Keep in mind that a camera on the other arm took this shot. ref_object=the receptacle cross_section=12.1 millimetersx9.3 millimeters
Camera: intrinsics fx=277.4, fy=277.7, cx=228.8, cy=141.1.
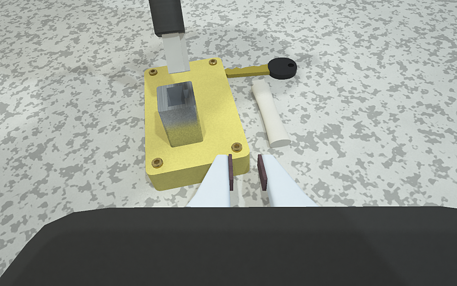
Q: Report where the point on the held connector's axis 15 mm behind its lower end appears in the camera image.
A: (170, 34)
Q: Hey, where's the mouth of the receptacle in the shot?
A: (175, 95)
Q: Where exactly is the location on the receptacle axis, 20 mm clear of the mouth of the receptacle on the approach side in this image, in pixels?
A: (164, 54)
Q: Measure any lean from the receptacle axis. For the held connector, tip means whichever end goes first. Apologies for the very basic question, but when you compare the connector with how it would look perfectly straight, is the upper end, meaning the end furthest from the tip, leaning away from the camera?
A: Yes
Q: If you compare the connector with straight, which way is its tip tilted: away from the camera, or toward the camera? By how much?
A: Toward the camera, 34 degrees
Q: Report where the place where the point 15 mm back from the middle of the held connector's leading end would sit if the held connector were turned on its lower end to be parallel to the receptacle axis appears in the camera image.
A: (169, 40)
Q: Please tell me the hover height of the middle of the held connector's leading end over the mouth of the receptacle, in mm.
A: 6
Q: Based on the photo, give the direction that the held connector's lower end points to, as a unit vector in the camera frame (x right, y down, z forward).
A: [0.12, 0.95, 0.29]
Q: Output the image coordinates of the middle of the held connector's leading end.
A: (177, 72)
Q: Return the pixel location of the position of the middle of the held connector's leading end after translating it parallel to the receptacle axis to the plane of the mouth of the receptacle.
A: (180, 84)
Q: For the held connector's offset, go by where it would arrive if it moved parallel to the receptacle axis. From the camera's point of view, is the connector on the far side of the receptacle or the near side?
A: The far side
